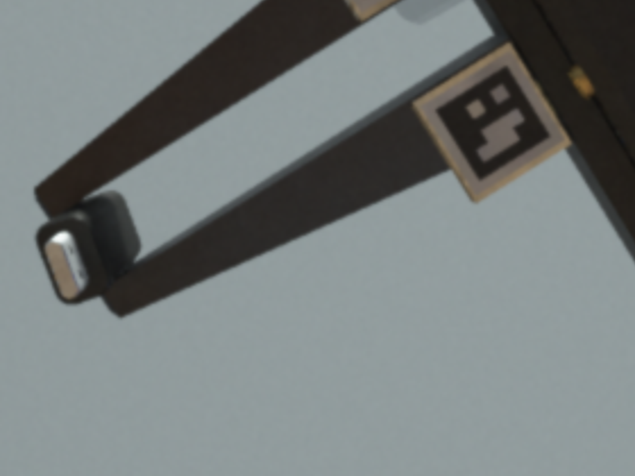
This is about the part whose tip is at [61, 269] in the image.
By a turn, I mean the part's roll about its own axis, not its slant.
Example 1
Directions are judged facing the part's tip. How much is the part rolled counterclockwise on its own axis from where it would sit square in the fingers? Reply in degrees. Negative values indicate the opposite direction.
-13
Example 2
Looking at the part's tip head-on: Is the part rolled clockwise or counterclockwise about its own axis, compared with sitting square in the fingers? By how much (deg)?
Clockwise, 13 degrees
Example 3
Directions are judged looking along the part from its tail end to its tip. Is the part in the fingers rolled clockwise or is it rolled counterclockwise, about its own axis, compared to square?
Counterclockwise
